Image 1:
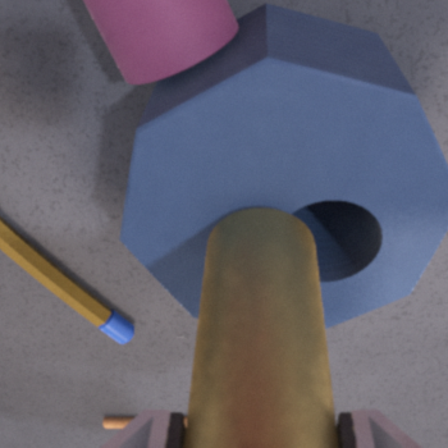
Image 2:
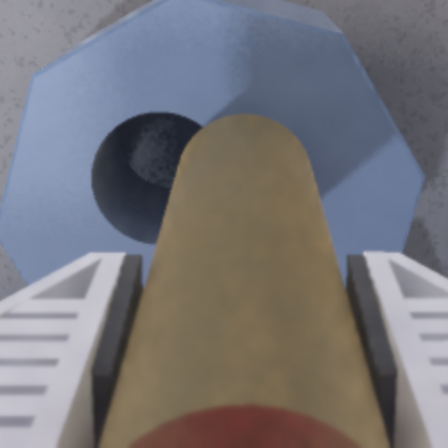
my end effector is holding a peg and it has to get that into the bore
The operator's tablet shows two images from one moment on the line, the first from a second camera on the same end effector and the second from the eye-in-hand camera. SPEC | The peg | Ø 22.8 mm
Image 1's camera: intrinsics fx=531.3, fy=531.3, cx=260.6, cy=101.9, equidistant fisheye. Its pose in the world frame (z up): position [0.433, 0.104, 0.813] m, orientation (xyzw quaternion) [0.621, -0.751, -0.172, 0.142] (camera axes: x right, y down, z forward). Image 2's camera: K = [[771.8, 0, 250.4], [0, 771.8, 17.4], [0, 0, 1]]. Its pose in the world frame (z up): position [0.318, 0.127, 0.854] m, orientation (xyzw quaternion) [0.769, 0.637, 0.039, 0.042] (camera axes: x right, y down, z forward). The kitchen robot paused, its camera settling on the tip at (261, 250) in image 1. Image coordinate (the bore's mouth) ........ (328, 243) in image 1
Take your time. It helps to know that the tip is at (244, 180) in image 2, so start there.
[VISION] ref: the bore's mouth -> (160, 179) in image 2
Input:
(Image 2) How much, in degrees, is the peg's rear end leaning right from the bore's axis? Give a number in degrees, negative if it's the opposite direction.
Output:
0
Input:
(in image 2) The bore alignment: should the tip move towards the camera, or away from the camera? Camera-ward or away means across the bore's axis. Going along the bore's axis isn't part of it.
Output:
away
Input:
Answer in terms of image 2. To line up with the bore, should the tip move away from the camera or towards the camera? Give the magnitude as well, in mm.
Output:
away, 2.7 mm
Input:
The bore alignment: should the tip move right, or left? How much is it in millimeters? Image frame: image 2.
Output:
left, 14.1 mm
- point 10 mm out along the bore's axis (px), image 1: (333, 276)
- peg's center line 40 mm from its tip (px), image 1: (261, 415)
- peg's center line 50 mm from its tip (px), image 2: (244, 335)
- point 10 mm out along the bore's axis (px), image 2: (153, 199)
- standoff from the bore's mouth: 1.5 mm
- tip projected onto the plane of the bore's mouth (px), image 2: (244, 177)
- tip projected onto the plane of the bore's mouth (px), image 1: (261, 245)
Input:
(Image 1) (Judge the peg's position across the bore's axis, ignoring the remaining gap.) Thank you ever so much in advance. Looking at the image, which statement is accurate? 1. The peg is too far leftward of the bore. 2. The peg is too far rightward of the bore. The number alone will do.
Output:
1
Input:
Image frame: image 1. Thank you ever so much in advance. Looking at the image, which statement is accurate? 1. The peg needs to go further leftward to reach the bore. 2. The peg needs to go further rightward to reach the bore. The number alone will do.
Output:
2
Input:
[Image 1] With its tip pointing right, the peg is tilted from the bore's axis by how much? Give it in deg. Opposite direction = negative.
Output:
0
